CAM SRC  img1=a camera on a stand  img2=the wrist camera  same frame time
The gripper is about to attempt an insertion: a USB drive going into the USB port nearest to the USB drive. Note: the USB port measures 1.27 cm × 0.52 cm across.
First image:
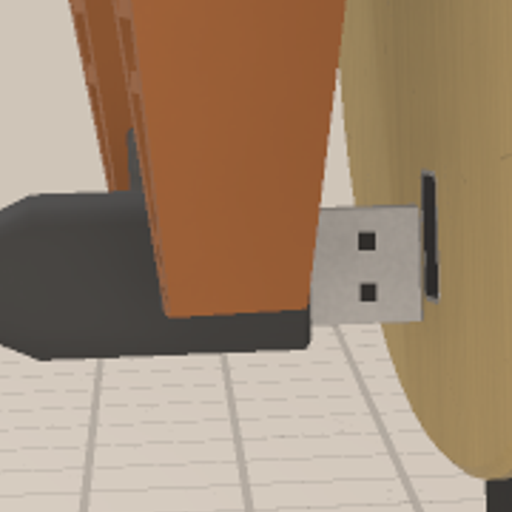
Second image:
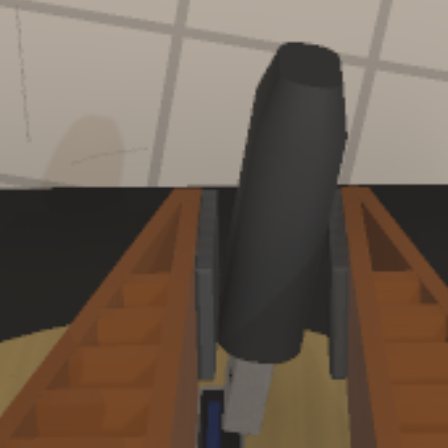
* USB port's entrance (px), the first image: (430, 236)
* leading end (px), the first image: (420, 262)
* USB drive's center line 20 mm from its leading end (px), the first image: (230, 270)
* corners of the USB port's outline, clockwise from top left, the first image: (421, 173), (434, 176), (438, 299), (425, 294)
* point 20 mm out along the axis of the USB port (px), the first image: (243, 247)
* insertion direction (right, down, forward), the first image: [0.97, -0.10, 0.24]
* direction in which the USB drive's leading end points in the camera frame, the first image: [1.00, -0.05, 0.07]
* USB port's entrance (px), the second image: (220, 421)
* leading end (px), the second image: (241, 402)
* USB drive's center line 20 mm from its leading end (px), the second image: (269, 266)
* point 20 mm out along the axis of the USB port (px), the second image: (216, 281)
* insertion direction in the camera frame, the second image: [0.00, 0.92, 0.39]
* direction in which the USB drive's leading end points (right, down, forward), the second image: [-0.18, 0.91, 0.39]
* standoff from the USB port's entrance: 0.5 mm
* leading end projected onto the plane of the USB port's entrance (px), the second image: (241, 406)
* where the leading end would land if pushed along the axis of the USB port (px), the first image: (424, 262)
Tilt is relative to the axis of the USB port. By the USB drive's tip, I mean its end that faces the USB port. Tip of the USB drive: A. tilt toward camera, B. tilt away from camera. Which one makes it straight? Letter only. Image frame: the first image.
B
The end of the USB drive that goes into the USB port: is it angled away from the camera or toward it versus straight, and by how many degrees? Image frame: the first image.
Toward the camera, 10°
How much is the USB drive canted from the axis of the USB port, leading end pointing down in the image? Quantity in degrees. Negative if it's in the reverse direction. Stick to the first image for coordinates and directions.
1
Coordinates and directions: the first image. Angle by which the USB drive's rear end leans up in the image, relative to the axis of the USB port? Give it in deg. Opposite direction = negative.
1
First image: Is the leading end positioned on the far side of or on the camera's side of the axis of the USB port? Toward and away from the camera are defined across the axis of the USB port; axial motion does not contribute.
far side
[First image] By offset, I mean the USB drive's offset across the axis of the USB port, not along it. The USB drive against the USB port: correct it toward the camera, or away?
toward the camera
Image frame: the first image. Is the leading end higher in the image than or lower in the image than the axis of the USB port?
lower
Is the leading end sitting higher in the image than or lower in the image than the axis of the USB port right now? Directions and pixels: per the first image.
lower
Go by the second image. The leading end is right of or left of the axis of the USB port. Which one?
right
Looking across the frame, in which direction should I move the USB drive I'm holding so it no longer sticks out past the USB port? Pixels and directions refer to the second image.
To the left.
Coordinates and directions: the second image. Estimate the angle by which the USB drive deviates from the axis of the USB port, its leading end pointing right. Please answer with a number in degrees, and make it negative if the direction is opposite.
-10
